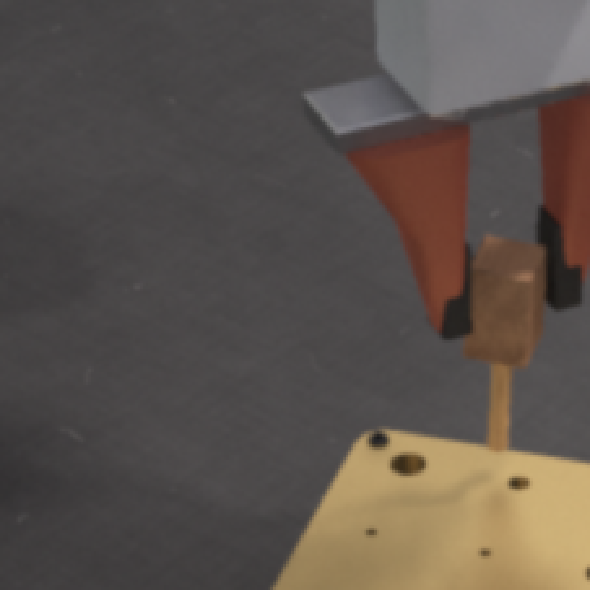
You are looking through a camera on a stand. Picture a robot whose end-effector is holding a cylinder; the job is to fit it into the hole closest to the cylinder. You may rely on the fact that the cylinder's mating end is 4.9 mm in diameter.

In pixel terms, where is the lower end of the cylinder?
(497, 448)
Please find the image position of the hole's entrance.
(518, 483)
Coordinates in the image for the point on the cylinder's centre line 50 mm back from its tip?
(506, 277)
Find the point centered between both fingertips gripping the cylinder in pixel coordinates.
(505, 313)
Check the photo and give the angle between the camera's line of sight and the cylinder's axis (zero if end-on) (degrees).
52°
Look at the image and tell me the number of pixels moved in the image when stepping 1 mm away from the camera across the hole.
2.5
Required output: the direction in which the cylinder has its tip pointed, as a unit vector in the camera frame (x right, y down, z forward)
[-0.02, 0.75, 0.66]
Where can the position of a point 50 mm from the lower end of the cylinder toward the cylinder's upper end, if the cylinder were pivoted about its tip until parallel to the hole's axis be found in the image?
(495, 273)
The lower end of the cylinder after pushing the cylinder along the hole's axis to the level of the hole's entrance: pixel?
(497, 470)
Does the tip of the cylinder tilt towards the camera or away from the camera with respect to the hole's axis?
Away
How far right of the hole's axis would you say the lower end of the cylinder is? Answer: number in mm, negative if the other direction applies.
-5
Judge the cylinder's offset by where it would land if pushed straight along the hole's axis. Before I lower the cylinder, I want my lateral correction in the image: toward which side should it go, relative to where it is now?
The right.
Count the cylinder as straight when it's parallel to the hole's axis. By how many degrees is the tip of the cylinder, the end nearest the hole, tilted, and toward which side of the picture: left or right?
3° to the left
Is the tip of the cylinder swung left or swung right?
It's swung left.
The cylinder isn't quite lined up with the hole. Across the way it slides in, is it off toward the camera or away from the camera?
away
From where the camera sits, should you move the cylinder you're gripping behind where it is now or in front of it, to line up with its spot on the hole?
In front
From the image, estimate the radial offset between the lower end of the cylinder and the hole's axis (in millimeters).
7 mm
